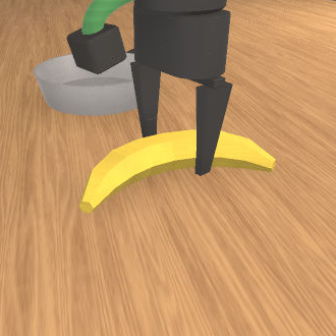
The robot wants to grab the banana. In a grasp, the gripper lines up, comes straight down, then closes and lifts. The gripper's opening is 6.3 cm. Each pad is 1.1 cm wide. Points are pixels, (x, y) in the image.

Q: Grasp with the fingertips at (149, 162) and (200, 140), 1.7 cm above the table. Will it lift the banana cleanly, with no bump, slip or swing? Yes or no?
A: No
